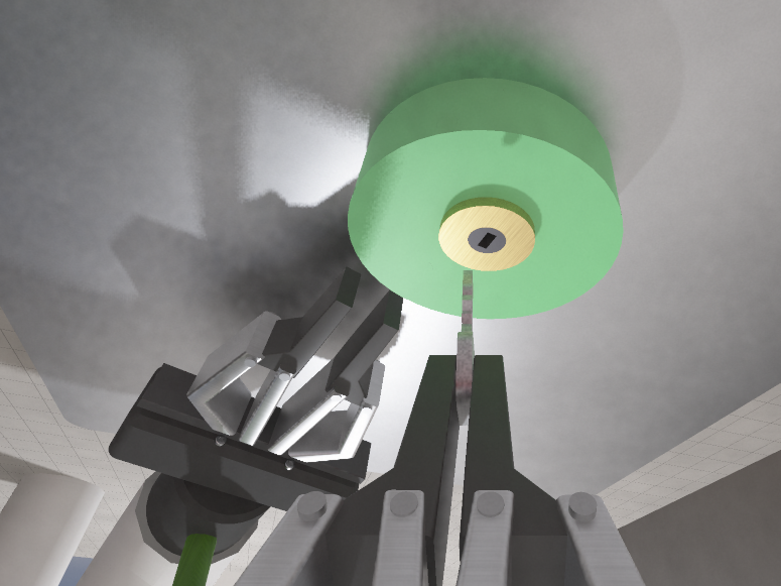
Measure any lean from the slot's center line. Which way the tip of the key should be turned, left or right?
It should be turned to the right.

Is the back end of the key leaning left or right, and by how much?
Right, 3°

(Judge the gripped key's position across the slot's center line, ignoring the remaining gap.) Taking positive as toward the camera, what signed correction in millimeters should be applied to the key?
-5.2 mm

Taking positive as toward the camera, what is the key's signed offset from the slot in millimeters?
+5.2 mm

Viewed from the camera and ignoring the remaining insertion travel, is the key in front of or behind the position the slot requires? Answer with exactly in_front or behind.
in_front

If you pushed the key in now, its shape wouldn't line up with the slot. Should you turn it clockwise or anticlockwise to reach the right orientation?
Turn it clockwise.

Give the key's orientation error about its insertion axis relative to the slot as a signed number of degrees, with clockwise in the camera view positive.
-30°

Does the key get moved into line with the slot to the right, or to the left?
right
